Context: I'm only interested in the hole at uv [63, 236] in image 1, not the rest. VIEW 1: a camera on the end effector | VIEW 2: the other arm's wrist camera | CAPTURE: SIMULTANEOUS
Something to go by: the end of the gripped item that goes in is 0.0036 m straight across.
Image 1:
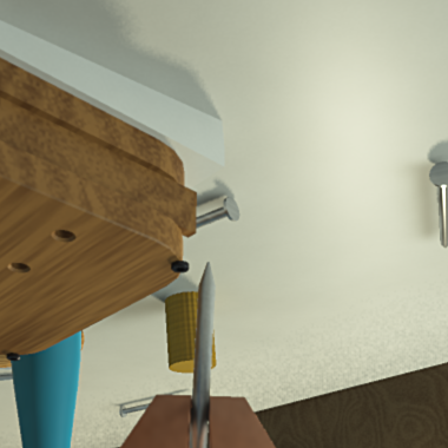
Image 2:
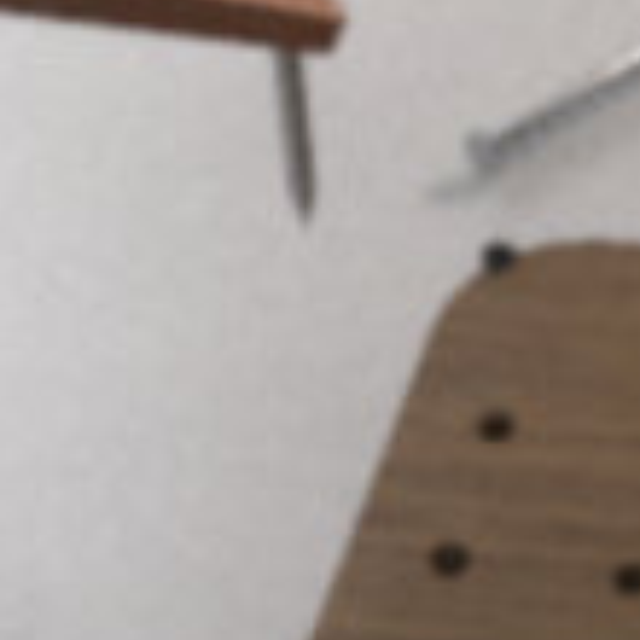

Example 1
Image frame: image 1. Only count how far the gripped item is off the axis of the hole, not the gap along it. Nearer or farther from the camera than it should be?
nearer
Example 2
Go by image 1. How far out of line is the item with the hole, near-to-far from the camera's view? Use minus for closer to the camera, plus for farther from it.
-11 mm
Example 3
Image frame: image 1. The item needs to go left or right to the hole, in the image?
Left
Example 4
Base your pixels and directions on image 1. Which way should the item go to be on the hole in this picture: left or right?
left
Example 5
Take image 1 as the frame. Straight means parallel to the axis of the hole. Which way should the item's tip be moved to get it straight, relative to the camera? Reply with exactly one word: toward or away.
away
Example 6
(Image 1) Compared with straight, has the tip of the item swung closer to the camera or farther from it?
closer
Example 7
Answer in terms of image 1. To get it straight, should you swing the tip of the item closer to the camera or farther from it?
farther
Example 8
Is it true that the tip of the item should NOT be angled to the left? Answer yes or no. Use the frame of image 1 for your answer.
no
